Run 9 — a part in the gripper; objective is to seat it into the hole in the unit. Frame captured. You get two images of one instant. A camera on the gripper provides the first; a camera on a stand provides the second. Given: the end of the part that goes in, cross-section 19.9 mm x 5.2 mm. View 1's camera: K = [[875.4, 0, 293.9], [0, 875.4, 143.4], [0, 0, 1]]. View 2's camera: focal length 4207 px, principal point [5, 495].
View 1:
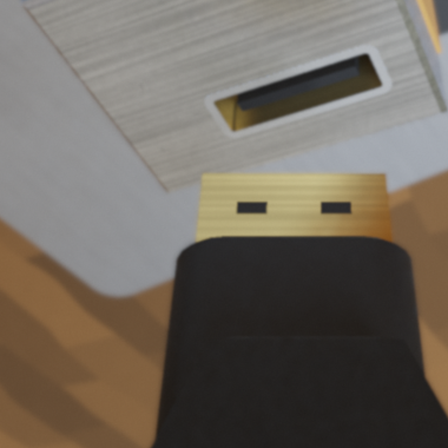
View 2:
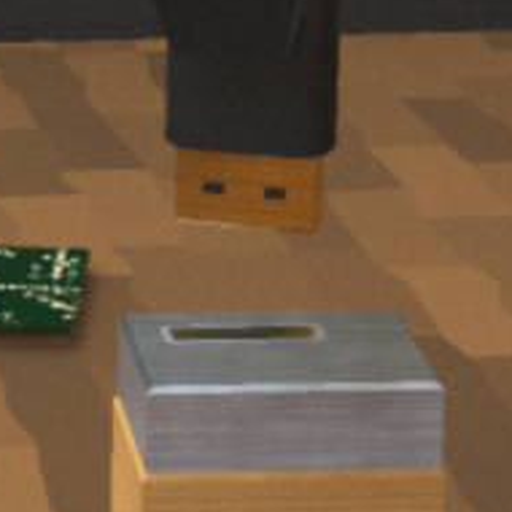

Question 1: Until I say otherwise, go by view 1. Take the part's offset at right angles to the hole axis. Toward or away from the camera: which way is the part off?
Toward the camera
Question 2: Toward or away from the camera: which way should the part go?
Away from the camera
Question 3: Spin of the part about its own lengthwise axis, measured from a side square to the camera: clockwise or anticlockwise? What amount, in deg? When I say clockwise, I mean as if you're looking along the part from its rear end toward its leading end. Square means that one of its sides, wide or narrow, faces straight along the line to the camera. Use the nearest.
0 deg
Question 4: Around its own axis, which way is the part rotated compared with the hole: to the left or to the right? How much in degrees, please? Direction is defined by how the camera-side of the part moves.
Right, 23 deg
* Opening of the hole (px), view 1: [297, 93]
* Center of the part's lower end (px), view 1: [294, 187]
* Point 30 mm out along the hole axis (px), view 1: [298, 292]
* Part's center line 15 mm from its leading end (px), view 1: [293, 300]
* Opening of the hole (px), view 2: [243, 333]
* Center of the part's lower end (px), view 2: [248, 222]
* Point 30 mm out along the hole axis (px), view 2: [249, 126]
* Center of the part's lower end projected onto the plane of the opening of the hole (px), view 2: [244, 335]
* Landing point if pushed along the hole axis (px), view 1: [294, 88]
